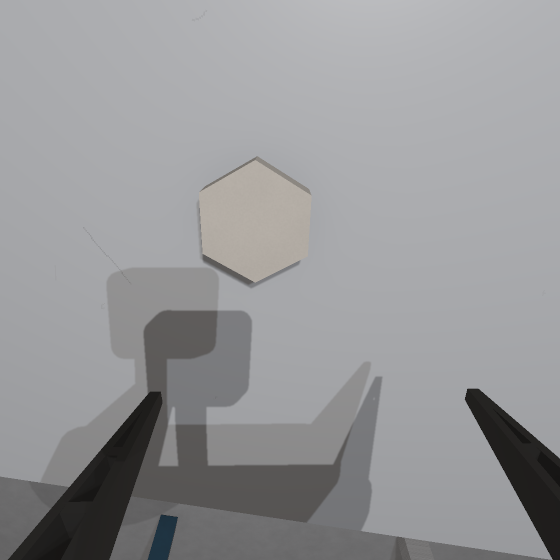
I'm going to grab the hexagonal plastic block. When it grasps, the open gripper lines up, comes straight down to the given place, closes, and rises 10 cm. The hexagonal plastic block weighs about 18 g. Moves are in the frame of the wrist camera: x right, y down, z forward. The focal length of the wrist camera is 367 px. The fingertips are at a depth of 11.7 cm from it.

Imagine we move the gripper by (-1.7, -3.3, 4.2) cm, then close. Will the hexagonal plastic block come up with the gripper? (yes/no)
no

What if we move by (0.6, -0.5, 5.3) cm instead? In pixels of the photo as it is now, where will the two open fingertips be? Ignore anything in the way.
(212, 350) and (421, 347)
